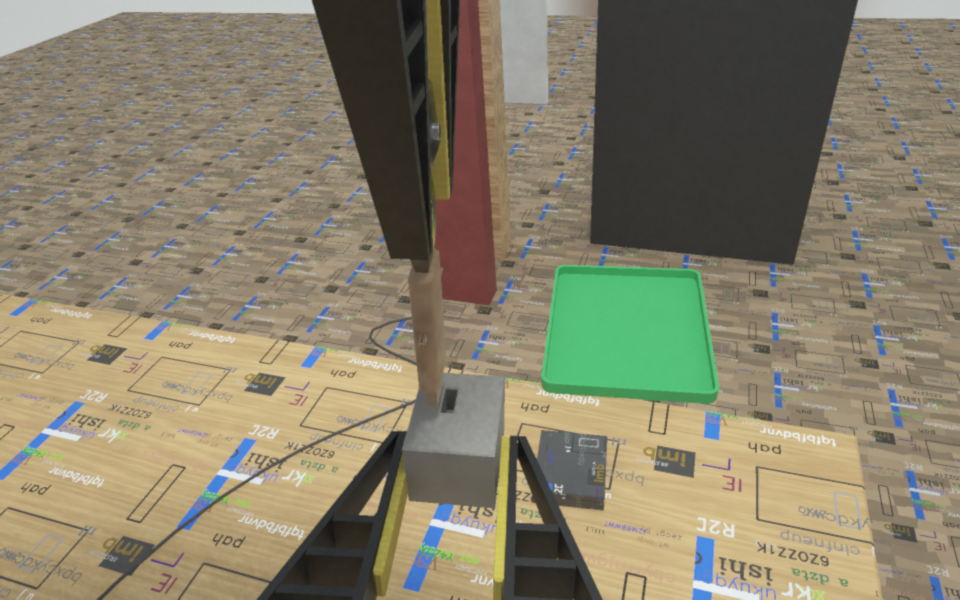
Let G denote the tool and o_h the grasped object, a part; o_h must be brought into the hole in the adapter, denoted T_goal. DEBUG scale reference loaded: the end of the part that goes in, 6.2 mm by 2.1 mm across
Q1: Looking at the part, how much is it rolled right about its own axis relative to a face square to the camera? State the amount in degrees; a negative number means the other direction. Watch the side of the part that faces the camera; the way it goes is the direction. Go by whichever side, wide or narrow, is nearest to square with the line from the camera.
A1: -12
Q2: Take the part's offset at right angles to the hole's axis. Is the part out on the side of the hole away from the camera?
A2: No
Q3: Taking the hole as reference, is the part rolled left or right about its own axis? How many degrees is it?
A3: right, 1°
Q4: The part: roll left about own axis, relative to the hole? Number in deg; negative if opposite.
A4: -1
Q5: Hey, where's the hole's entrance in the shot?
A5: (449, 399)
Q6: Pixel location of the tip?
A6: (434, 395)
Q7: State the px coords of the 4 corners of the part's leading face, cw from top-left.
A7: (432, 385), (442, 385), (437, 407), (427, 406)
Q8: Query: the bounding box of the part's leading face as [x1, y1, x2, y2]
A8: [427, 385, 442, 407]
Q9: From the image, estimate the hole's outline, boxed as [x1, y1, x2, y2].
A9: [440, 387, 457, 412]
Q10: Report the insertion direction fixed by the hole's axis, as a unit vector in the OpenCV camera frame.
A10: [0.02, 0.80, 0.60]
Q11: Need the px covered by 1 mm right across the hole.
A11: 4.9
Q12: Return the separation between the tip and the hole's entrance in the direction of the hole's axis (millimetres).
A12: 2.2 mm
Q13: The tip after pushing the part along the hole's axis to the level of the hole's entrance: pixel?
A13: (435, 403)
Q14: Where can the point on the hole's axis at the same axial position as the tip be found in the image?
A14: (448, 392)
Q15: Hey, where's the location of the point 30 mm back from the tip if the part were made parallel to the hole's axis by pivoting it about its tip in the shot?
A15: (424, 274)
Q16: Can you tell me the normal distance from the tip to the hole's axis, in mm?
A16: 2.9 mm
